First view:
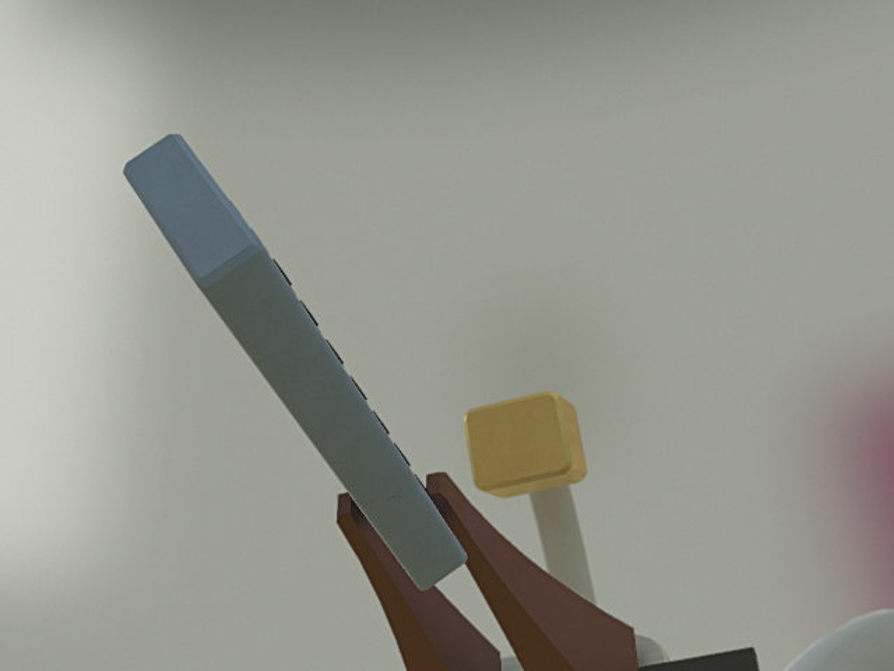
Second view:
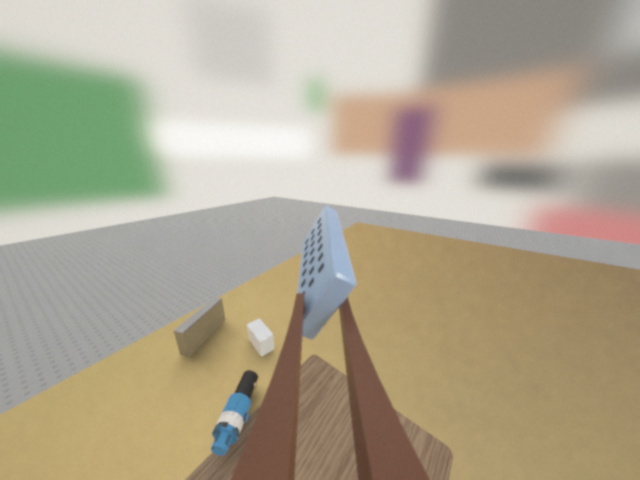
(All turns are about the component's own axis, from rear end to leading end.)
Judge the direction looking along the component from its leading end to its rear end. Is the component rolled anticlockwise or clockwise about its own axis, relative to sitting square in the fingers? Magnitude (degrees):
Anticlockwise, 29°
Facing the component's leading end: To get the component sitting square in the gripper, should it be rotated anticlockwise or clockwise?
Clockwise
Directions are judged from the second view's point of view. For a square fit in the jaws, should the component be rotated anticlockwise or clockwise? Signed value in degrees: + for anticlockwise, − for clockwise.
29
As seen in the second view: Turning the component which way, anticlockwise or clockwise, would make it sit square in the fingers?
Anticlockwise
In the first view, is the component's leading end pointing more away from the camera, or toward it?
Toward
